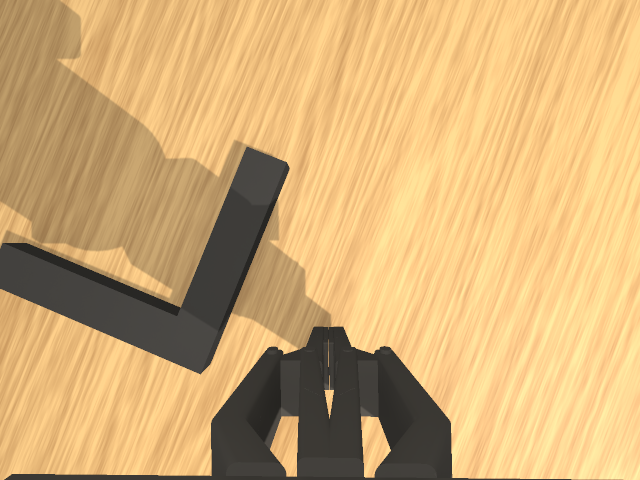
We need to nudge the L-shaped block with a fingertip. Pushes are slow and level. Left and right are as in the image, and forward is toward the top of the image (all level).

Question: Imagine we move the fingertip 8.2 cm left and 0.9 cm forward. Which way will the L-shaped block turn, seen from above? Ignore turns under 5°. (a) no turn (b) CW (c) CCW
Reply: b

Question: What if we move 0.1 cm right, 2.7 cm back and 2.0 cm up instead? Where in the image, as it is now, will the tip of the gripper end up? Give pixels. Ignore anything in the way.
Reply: (331, 419)

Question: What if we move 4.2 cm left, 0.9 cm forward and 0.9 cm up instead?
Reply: (249, 335)
